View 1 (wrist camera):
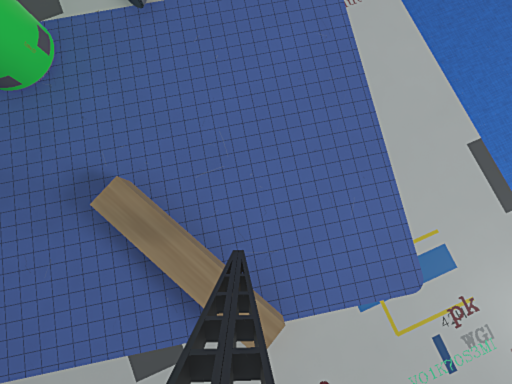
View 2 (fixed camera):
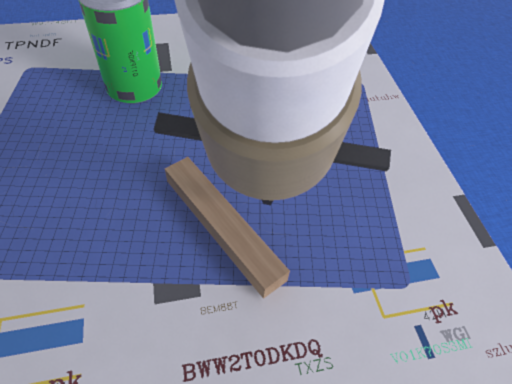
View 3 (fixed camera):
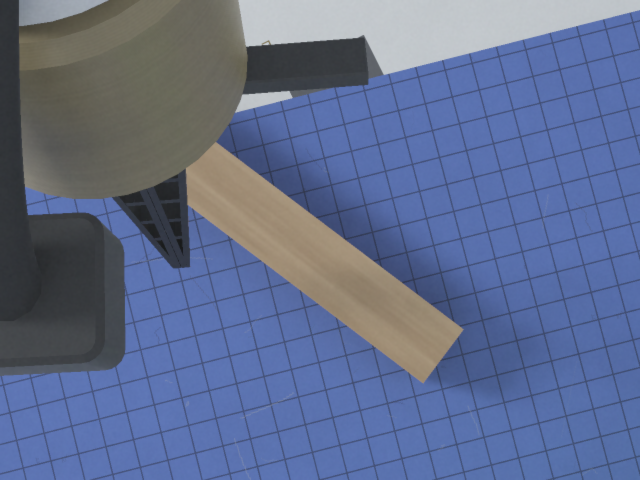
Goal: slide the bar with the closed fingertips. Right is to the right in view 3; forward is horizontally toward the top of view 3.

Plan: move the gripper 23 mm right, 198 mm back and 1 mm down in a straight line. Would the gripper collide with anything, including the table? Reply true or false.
false
